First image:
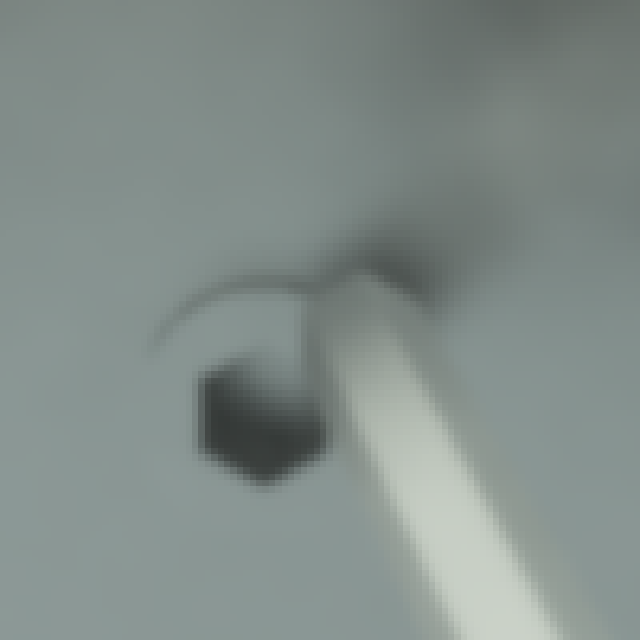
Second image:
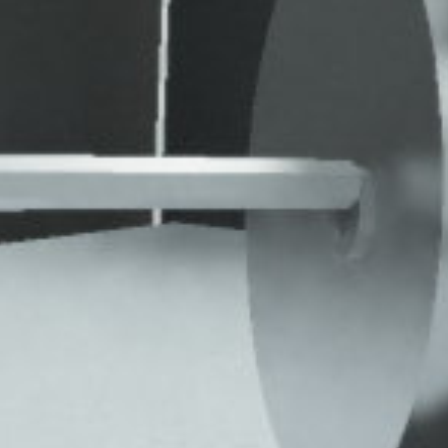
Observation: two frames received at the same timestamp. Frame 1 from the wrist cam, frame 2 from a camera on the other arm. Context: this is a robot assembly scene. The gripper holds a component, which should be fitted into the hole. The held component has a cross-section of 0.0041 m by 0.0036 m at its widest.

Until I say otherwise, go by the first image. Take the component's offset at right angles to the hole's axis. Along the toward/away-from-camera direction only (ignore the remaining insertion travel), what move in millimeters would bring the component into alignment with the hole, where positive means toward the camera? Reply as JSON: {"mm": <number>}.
{"mm": -4}
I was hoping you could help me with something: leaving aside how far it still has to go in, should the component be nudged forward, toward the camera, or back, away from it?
back
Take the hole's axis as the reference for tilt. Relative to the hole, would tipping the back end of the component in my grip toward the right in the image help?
No
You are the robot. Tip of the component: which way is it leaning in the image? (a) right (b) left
b
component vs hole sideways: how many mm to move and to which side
2 mm, left
